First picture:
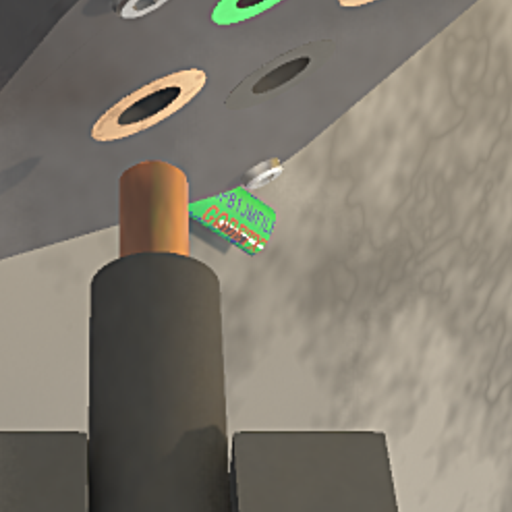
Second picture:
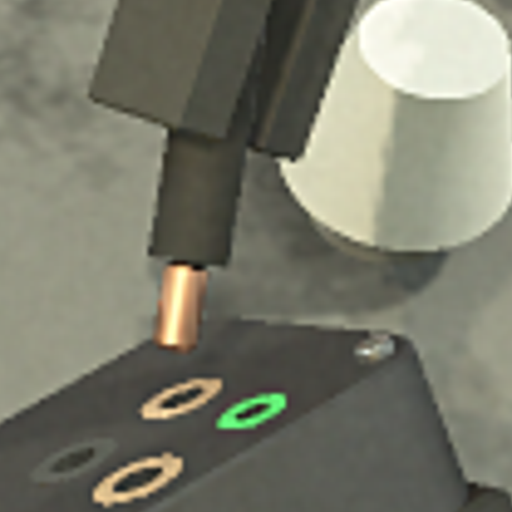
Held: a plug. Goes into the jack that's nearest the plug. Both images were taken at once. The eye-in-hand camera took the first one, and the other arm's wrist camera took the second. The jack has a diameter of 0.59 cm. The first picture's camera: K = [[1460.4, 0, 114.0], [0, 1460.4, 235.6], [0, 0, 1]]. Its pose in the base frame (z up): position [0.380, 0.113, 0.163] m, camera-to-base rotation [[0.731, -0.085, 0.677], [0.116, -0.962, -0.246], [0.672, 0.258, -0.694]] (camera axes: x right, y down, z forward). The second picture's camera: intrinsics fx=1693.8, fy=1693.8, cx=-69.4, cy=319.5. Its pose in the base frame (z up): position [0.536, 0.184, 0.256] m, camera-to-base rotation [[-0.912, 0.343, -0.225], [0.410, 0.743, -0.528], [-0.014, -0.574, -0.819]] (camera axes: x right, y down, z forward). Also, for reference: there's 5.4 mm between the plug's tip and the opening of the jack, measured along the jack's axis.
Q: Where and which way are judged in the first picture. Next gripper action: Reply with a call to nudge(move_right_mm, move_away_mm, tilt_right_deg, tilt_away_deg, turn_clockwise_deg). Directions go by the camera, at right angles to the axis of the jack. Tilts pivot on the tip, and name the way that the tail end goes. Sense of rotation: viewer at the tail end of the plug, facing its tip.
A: nudge(2.4, 0.5, 21, 27, 0)
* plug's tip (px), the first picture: (152, 175)
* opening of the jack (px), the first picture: (148, 105)
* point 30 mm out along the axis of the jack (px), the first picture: (327, 431)
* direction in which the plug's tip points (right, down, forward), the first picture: [0.00, -0.81, 0.58]
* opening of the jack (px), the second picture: (181, 398)
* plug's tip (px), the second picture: (173, 350)
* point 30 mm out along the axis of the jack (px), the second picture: (87, 175)
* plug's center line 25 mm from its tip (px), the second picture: (205, 148)
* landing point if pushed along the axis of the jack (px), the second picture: (190, 389)
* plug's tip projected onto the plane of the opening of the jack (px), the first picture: (122, 118)
